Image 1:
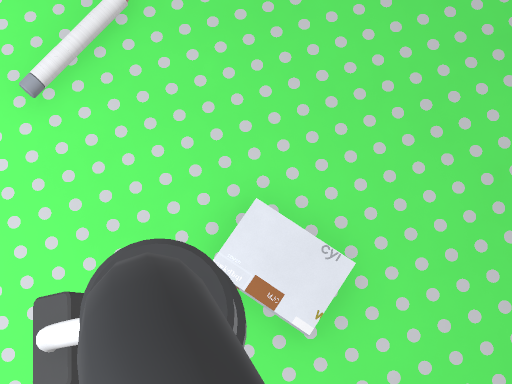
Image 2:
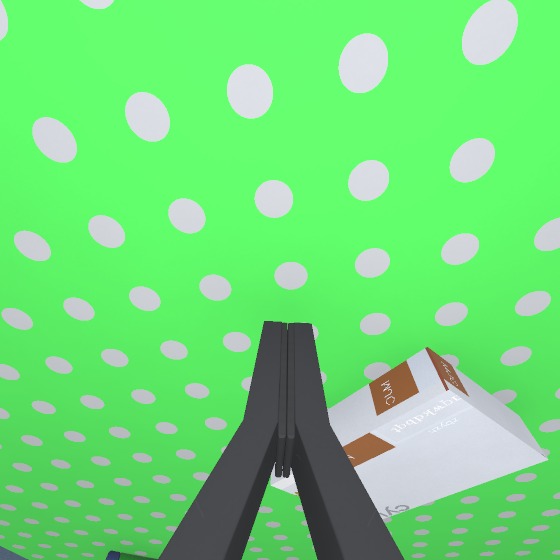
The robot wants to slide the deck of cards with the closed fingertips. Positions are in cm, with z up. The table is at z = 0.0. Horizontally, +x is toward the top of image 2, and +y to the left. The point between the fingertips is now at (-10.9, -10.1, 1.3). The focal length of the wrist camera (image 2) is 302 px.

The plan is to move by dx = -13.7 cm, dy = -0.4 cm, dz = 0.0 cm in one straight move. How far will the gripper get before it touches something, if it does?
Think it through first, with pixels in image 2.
Path of the gripper's tip: (286, 343) to (290, 521)
Height above the table: 1.3 cm to 1.3 cm
After 5.7 cm, a finger hits the deck of cards at (304, 467).
Answer: About 5.7 cm
